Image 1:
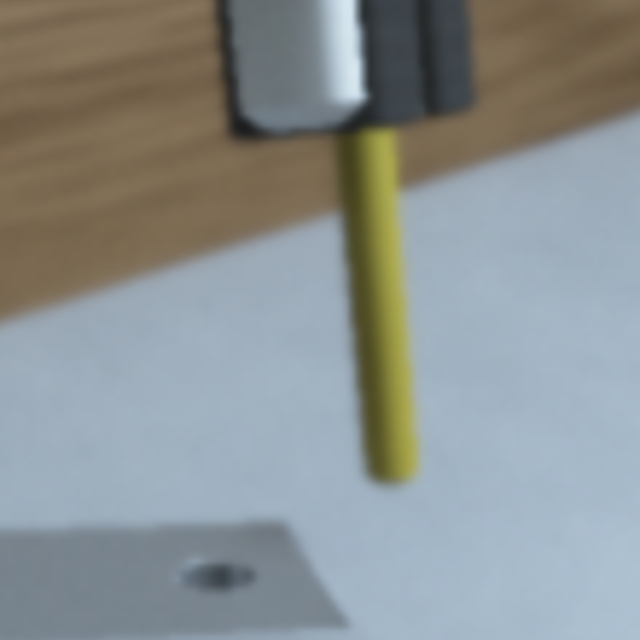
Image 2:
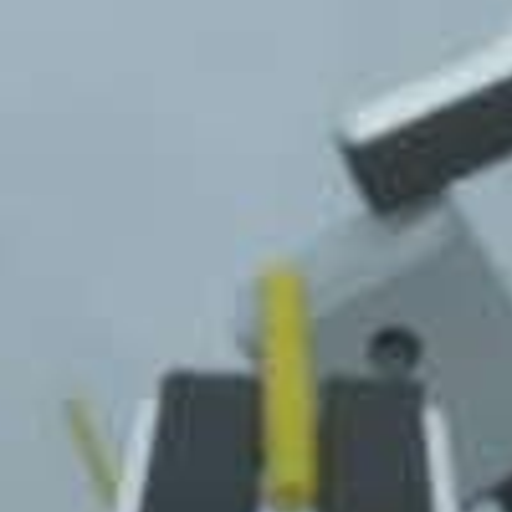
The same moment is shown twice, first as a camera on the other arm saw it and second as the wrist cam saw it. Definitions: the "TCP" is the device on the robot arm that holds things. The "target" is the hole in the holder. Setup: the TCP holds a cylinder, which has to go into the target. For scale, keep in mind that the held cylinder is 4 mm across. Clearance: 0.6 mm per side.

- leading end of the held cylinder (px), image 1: (392,479)
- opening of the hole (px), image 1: (213,575)
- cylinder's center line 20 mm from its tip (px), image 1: (368,201)
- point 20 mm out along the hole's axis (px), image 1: (222,287)
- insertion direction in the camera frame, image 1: [-0.03, 0.96, 0.26]
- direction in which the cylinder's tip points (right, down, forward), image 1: [0.11, 0.96, 0.24]
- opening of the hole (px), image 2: (395,352)
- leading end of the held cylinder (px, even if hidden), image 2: (280,283)
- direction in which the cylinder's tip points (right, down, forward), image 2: [-0.07, -0.38, 0.92]
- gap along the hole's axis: 5.1 mm
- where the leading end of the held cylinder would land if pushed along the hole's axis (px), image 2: (281,265)
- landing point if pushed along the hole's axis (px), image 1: (388,545)
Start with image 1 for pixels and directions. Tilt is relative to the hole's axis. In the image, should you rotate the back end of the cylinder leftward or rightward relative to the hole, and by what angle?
Rightward, 7.9°
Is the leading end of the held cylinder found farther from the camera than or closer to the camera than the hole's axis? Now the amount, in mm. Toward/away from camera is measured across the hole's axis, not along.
farther, 7.7 mm
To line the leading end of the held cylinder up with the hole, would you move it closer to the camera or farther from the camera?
closer
